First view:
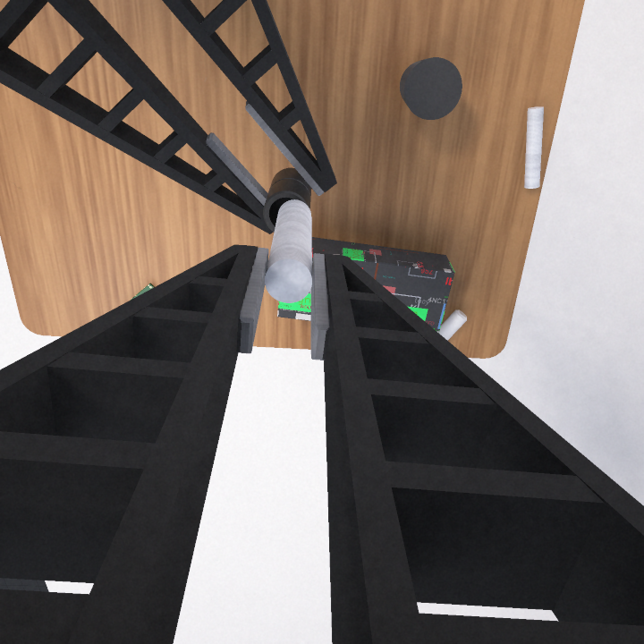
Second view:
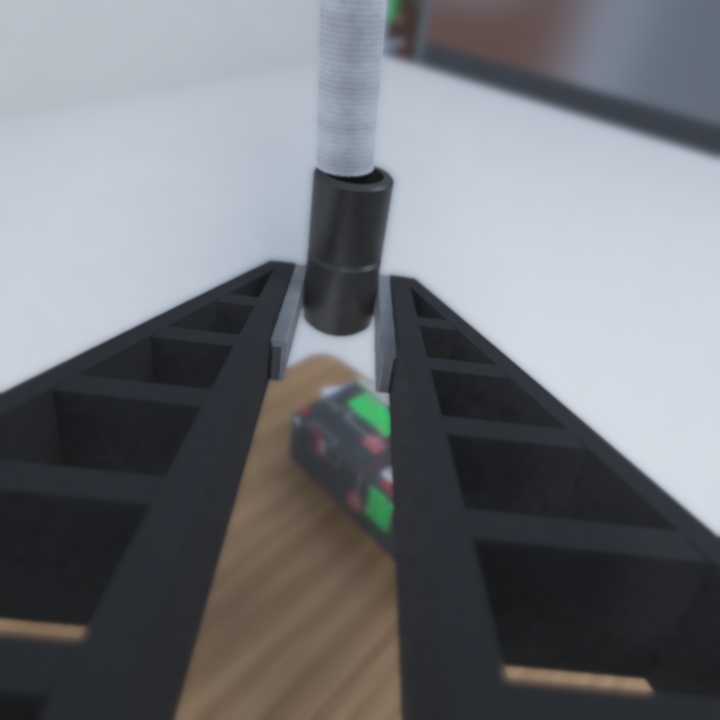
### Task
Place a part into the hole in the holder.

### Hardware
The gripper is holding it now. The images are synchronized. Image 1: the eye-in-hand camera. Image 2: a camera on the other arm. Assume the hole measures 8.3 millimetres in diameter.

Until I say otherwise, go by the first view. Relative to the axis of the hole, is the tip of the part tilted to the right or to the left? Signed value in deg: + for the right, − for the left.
-1
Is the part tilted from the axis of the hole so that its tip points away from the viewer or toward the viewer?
Away
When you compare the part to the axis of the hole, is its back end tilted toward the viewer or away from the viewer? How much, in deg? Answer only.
Toward, 3°
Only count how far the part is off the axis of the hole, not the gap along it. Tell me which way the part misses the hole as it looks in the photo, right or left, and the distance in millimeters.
Right, 2.1 millimeters
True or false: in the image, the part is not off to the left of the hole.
True
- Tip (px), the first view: [294, 216]
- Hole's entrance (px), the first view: [286, 214]
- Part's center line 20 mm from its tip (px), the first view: [292, 241]
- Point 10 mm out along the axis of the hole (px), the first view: [283, 228]
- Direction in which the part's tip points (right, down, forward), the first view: [-0.02, -0.44, 0.90]
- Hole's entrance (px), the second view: [354, 173]
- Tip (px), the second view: [344, 165]
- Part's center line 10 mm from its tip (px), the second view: [348, 88]
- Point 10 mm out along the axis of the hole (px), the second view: [363, 95]
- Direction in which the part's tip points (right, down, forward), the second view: [-0.07, 0.79, 0.61]
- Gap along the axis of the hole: 0.4 mm
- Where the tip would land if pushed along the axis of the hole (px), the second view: [344, 168]
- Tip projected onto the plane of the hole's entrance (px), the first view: [294, 215]
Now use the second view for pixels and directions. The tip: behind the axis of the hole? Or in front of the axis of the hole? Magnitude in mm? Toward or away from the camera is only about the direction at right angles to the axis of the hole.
Behind, 1.6 mm
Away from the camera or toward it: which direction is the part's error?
Away from the camera.
